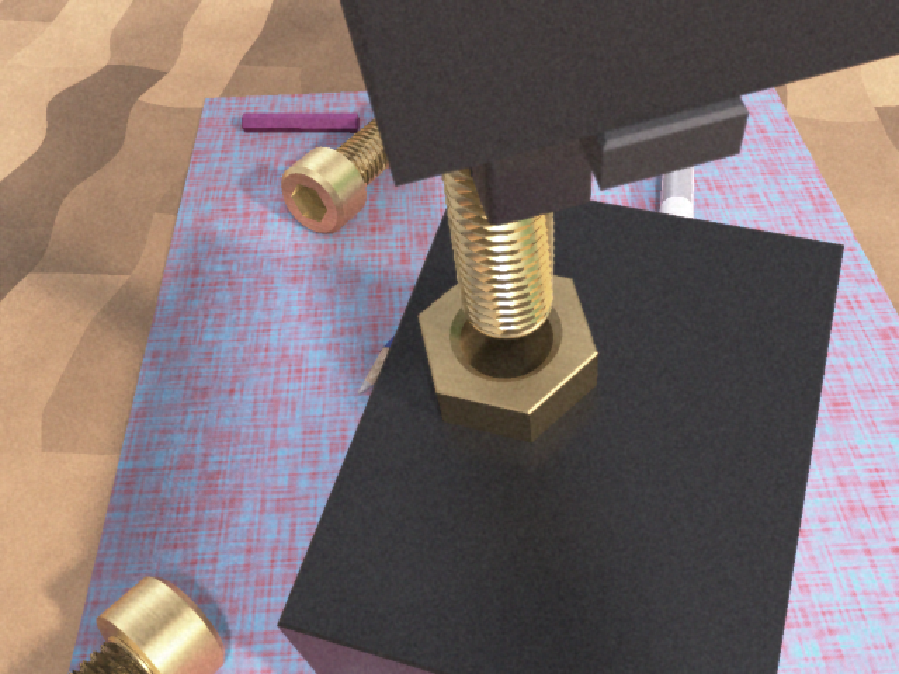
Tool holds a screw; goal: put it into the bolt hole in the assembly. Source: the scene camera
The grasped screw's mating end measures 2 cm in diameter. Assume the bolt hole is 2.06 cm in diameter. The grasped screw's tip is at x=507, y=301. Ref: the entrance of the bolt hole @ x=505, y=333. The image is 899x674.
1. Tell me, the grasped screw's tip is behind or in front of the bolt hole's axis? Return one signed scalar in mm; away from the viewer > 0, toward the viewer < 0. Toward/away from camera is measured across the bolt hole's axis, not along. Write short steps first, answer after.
Tip at x=507, y=301, bolt hole at x=505, y=333
Gap along the axis ≈ 6.7 mm
Pushed straight in, it lands at x=509, y=318
Its miss has a component of 14.3 px away from the viewer
Scale that way ≈ 3.84 px/mm
Offset = 14.3 / 3.84 = 3.7 mm
Answer: 3.7

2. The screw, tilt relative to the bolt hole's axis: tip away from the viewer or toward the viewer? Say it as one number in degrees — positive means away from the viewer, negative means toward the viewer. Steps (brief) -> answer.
If it were straight, the screw would be seen about 35° from end-on
It's seen about 32° from end-on
Its back end leans 35 - 32 = 3° toward the viewer, so its tip points away from the viewer
Answer: 3
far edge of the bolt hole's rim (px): x=501, y=294
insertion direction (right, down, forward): [0.10, 0.53, 0.84]
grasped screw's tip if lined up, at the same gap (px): x=503, y=316
